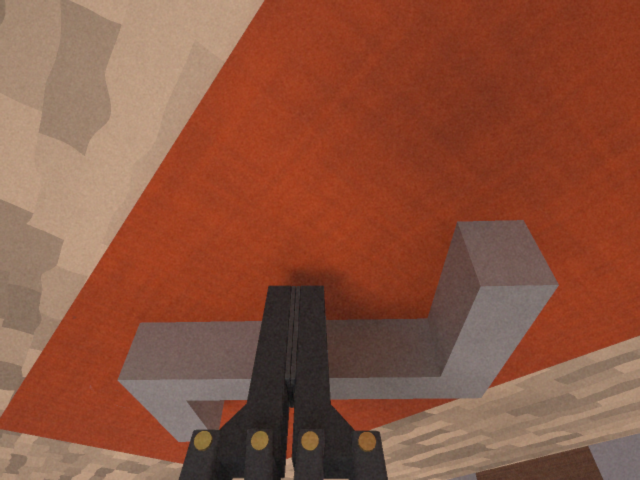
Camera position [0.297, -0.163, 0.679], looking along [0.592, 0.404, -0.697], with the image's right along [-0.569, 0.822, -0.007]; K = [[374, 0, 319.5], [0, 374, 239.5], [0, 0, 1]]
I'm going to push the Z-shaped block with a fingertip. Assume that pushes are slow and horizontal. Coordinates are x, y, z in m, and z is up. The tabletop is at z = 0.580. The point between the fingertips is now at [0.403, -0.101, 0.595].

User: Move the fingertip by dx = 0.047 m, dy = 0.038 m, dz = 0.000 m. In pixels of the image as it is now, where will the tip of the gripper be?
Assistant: [311, 371]

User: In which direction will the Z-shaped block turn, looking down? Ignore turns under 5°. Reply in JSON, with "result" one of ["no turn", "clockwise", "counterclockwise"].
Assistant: {"result": "no turn"}
